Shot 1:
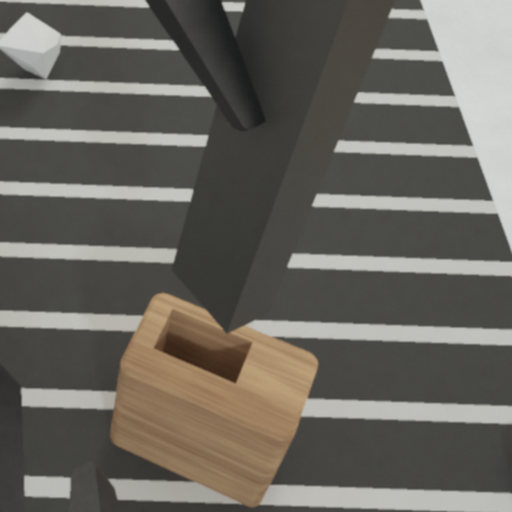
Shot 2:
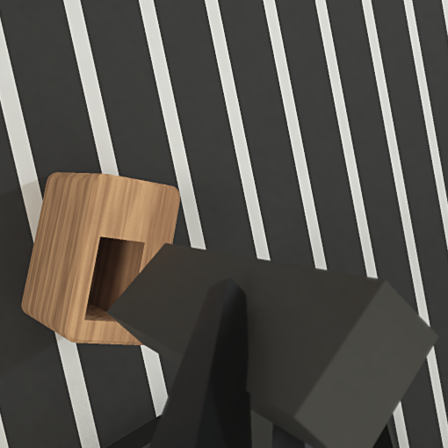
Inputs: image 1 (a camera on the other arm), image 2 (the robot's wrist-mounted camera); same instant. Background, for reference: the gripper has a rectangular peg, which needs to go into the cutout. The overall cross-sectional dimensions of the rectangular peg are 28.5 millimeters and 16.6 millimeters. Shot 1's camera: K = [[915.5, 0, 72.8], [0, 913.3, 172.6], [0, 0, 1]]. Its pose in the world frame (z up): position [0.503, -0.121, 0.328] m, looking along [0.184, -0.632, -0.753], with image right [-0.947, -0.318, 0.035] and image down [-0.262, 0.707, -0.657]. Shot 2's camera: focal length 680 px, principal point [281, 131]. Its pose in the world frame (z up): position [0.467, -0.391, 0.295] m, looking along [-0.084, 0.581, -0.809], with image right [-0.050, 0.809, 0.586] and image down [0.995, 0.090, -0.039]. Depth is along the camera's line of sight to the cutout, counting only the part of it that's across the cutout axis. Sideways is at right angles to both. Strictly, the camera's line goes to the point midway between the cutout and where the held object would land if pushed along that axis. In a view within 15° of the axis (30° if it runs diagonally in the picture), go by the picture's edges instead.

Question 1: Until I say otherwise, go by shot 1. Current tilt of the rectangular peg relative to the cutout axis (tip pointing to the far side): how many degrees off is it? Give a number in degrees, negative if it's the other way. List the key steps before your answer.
If it were straight, the rectangular peg would be seen about 35° from end-on
It's seen about 42° from end-on
Its rear end leans 42 - 35 = 7° to the far side, so its tip points to the near side
So: -7
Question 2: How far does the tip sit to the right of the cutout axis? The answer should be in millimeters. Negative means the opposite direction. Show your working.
Tip at [219, 291], cutout at [203, 345]
Gap along the axis ≈ 32.8 mm
Pushed straight in, it lands at [204, 345]
Its miss has a component of 0.9 px right
Scale that way ≈ 2.99 px/mm
Offset = 0.9 / 2.99 = 0.3 mm
So: 0.3
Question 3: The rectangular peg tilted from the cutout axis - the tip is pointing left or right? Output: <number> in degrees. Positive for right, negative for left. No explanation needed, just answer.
-2
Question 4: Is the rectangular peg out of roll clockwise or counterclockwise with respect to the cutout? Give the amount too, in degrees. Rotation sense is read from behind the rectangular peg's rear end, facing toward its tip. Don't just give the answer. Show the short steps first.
Across its tip, its midline runs from [191, 261] to [247, 324]
Matched to the cutout, that would run from [176, 274] to [262, 309]
So it's rolled about 33° clockwise
So: clockwise, 33 deg
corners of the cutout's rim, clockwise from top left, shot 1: [172, 308], [252, 341], [235, 383], [153, 348]
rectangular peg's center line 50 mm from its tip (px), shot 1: [258, 176]
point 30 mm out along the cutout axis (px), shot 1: [216, 296]
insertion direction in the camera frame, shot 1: [-0.03, 0.66, 0.75]
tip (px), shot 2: [154, 293]
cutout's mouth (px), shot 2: [115, 280]
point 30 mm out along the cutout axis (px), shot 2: [150, 292]
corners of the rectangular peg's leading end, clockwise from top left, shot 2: [165, 242], [199, 275], [143, 344], [106, 312]
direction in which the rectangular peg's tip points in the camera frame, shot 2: [-0.48, 0.09, 0.87]
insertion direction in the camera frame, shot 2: [-0.59, 0.04, 0.81]
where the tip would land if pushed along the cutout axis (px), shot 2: [115, 279]
